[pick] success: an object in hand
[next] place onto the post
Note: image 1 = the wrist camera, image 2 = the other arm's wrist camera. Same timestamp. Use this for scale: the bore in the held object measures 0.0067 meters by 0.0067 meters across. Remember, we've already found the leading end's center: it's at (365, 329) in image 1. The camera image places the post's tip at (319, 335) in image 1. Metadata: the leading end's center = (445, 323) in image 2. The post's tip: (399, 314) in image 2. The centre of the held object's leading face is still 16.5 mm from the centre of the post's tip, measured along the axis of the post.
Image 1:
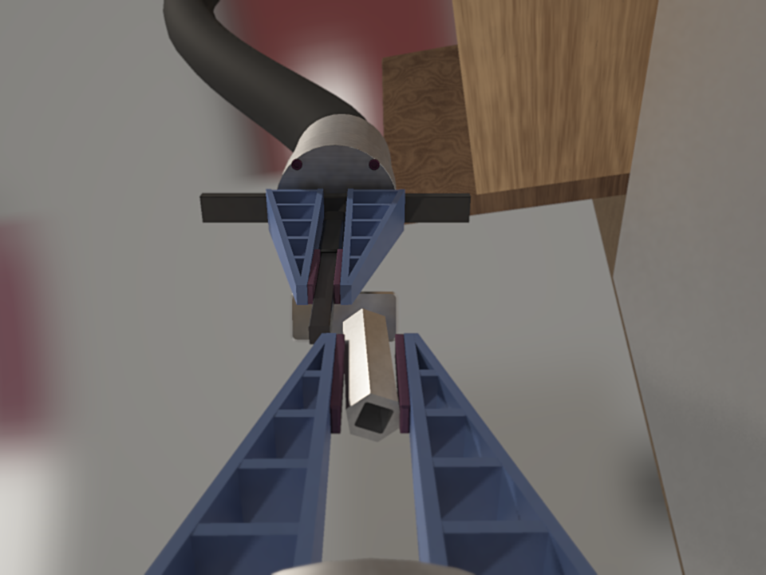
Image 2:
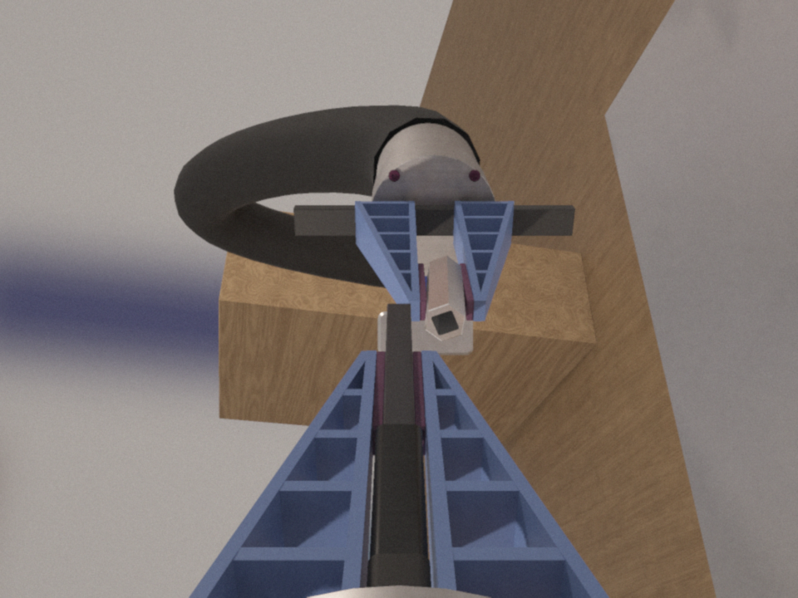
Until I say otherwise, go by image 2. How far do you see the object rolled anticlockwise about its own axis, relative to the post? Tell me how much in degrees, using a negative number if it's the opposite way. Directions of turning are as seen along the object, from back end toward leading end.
-23
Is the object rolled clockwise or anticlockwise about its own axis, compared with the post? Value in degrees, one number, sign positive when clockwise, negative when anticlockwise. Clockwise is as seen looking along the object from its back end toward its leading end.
23
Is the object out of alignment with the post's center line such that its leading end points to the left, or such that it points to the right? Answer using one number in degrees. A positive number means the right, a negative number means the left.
-3
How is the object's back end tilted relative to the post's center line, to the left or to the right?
Right
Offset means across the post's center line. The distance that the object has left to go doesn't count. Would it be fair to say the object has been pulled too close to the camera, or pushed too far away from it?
pushed
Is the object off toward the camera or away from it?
away
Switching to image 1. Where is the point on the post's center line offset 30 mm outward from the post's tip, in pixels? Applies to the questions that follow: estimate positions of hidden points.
(311, 393)
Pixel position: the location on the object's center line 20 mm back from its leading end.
(369, 369)
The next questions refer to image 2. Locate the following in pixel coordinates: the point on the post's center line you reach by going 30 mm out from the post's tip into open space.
(399, 271)
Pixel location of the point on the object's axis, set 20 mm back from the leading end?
(444, 295)
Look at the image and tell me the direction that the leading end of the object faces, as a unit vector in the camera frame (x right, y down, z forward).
[-0.05, 0.42, -0.91]
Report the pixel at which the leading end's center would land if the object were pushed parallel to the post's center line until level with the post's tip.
(448, 349)
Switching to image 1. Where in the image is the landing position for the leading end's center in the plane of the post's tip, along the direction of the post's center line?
(365, 301)
